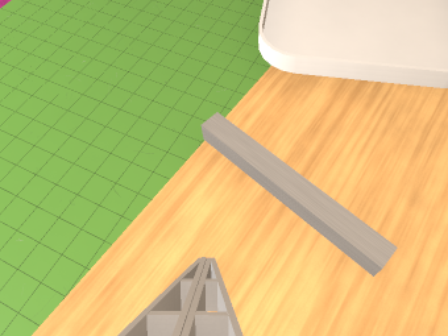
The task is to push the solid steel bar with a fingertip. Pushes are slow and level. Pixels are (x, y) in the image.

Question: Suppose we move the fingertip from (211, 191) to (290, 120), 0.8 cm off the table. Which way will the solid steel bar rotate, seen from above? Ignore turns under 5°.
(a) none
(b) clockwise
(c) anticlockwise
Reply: b
